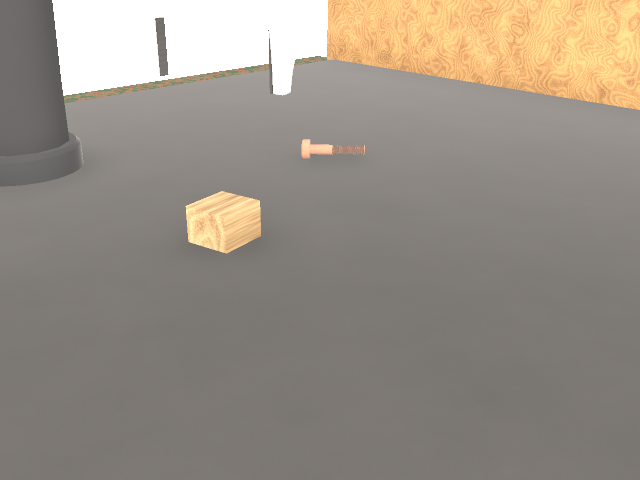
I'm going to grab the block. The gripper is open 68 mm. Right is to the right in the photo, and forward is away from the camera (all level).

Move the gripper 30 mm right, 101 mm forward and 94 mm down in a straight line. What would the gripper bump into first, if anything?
Nothing
